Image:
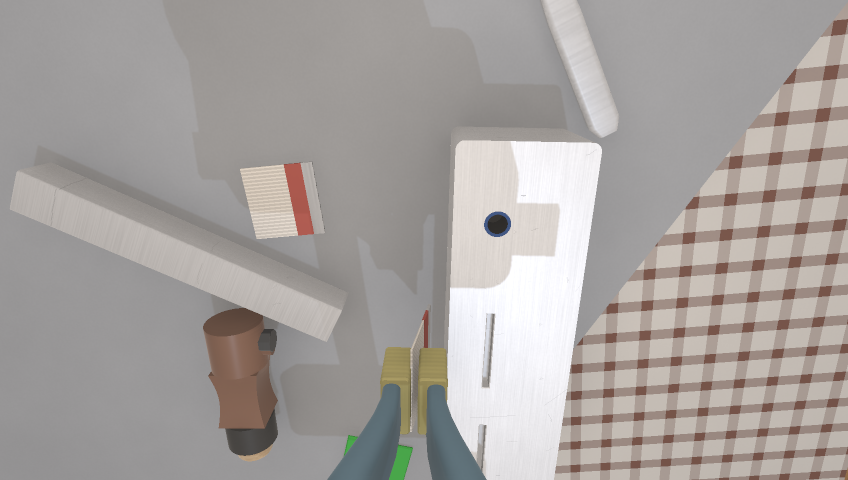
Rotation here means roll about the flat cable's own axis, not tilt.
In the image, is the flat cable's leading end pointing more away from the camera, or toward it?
Away

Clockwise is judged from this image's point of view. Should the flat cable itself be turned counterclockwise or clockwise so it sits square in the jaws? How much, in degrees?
0°
